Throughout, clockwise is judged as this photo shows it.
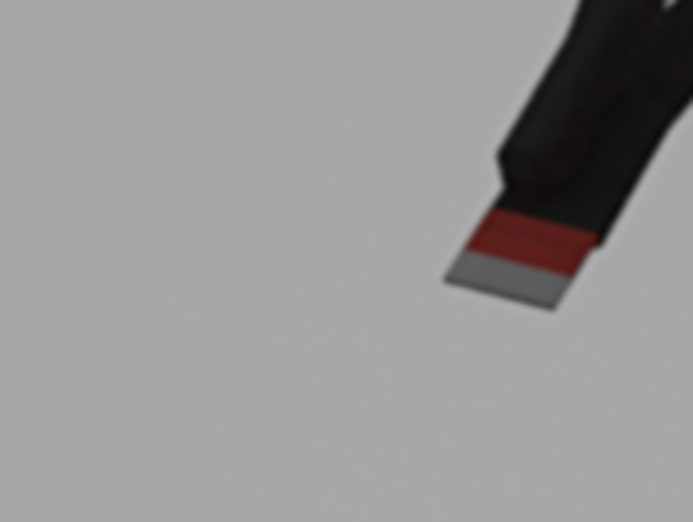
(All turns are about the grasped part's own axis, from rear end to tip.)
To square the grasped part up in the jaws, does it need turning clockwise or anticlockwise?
anticlockwise
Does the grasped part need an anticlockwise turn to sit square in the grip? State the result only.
yes
